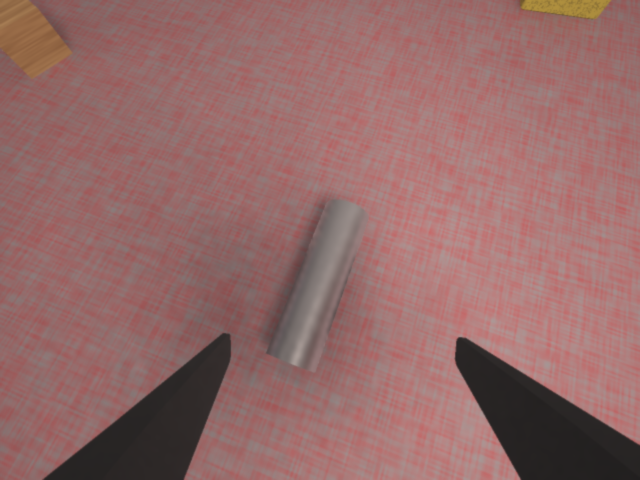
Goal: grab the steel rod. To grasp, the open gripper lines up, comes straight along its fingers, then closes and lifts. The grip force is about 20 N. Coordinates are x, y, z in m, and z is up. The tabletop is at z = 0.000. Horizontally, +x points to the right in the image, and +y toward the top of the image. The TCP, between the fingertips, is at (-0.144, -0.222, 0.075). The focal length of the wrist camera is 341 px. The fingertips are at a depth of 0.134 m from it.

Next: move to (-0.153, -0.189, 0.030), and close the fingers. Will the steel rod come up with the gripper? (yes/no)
no
